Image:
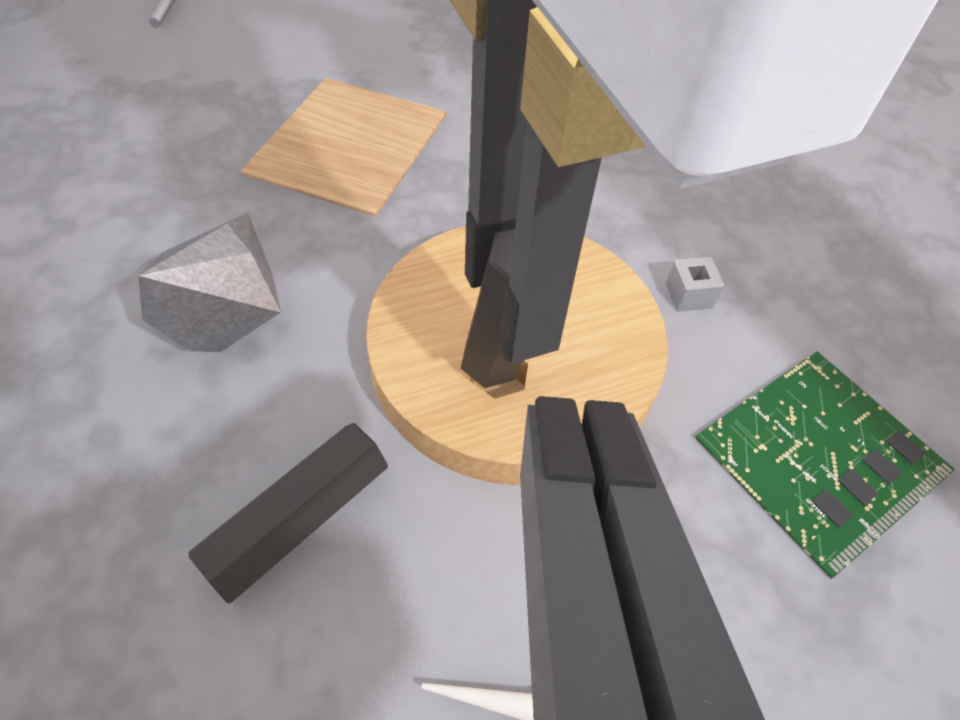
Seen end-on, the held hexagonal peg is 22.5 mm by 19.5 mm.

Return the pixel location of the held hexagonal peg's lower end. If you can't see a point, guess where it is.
[489, 362]
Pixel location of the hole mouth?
[499, 372]
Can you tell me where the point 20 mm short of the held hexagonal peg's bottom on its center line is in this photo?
[499, 334]
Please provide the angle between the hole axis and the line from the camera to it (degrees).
33.4 degrees
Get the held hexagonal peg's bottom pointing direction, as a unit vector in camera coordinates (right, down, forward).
[-0.15, 0.49, 0.86]
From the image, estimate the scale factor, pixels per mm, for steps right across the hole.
2.8
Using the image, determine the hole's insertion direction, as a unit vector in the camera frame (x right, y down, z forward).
[-0.03, 0.58, 0.82]
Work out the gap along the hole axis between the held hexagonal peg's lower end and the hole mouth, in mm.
3.5 mm
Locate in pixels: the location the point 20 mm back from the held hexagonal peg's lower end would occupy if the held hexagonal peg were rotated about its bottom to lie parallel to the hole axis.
[492, 328]
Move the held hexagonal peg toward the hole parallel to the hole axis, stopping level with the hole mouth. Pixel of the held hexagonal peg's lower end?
[488, 367]
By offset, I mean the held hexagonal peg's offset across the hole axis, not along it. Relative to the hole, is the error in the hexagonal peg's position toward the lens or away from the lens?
Away from the lens
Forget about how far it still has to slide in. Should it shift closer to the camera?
Yes
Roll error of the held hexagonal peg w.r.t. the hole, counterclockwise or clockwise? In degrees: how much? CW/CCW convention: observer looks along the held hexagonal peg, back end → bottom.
0.0 degrees
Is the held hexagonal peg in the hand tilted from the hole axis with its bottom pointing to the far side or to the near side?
Far side
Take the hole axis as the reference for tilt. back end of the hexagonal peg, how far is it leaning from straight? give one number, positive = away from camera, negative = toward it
-5.2°
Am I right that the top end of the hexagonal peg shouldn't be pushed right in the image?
Yes
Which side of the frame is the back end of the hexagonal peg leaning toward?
Right
